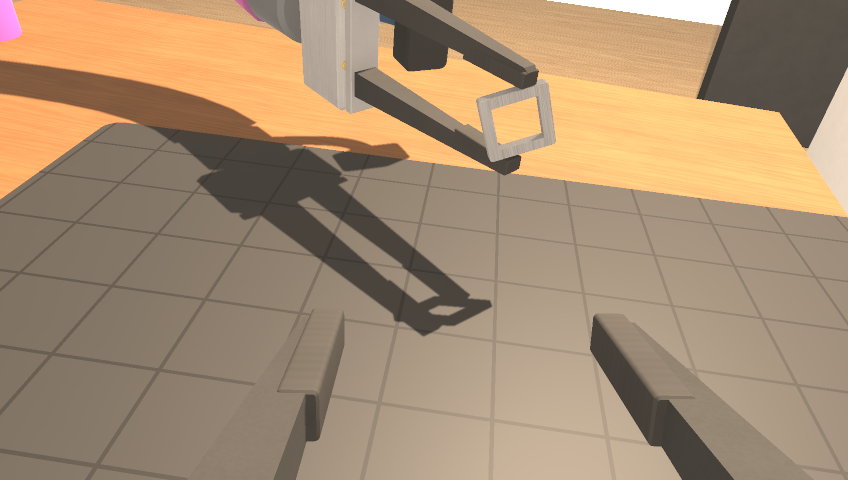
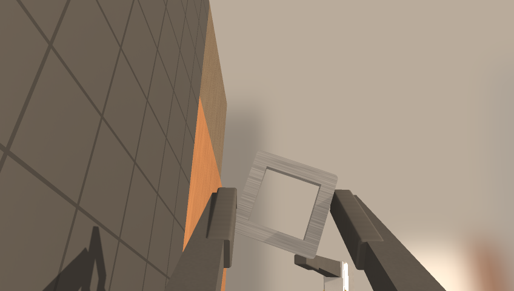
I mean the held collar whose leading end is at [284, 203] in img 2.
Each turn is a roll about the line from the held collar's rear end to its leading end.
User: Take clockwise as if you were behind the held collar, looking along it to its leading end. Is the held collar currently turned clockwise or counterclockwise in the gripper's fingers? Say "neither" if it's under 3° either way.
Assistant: clockwise

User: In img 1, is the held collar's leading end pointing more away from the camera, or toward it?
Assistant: toward

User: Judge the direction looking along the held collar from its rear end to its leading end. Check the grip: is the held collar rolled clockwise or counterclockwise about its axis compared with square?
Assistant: clockwise
